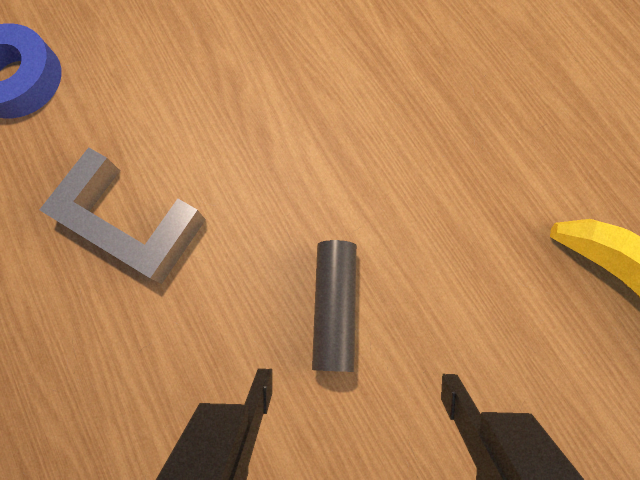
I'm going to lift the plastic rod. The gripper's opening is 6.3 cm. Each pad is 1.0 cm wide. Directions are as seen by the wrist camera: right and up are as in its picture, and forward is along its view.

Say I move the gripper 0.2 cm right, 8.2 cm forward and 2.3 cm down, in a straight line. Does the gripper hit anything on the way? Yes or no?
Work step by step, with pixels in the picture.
Path of the gripper's tip: (356, 383) to (347, 378)
Height above the table: 11.4 cm to 2.8 cm
Nothing is in the way.
Answer: No

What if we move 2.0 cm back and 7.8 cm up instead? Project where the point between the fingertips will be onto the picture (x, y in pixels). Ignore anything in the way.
(361, 164)

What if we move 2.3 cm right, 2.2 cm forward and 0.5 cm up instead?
(407, 355)

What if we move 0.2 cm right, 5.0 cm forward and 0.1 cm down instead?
(352, 351)

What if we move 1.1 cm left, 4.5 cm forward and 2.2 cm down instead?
(326, 400)
